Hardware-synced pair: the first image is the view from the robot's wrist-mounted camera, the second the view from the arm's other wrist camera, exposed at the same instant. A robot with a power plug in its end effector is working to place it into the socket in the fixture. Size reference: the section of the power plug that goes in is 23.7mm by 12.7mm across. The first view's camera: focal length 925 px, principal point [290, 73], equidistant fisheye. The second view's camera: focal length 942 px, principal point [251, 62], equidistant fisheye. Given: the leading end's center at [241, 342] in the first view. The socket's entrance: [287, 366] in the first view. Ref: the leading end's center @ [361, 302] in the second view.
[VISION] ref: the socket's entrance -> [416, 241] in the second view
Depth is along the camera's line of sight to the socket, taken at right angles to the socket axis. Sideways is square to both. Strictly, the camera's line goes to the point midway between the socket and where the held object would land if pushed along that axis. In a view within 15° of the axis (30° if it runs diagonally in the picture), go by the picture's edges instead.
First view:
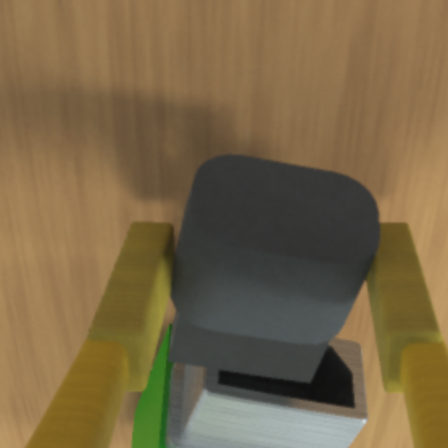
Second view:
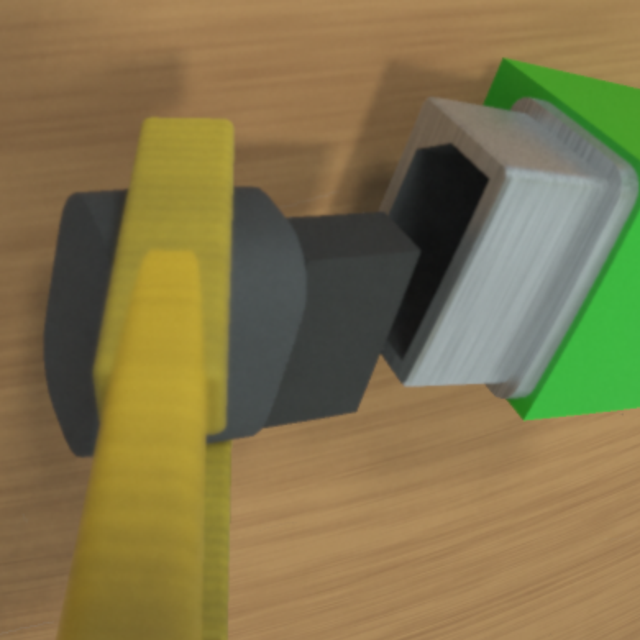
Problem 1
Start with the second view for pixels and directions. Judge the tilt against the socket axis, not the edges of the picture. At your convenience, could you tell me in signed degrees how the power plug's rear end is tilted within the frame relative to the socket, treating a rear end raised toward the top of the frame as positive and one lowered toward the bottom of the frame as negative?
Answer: -8°
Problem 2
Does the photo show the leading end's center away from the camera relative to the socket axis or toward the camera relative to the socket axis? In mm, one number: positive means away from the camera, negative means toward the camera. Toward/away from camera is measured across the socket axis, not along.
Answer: 5.6
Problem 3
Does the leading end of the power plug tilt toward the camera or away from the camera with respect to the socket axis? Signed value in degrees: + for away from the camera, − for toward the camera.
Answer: 1
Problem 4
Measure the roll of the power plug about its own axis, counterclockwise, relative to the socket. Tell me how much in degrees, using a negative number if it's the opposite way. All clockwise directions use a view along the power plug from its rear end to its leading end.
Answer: -1
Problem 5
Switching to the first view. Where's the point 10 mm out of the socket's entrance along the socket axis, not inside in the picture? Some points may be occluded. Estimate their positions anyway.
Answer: [306, 331]
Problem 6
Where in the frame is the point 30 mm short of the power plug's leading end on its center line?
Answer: [280, 227]
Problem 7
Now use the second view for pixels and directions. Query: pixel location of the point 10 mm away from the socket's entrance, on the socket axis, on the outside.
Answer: [342, 235]
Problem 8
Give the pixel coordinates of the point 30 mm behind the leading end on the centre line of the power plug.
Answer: [114, 326]
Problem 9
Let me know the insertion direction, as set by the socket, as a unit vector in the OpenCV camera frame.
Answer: [0.89, 0.16, 0.43]
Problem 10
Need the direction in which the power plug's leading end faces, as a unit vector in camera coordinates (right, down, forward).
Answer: [0.88, 0.03, 0.47]
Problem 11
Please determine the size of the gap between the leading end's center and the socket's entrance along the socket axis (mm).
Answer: 3.2 mm
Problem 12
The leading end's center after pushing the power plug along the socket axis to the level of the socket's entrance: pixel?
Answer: [383, 303]
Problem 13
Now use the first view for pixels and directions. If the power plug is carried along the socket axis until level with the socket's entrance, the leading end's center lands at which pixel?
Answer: [236, 353]
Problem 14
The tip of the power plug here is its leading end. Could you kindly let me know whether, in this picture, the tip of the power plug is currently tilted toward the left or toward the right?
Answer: The tip is tilted toward the right.
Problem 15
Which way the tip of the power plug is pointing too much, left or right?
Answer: It points too much to the right.
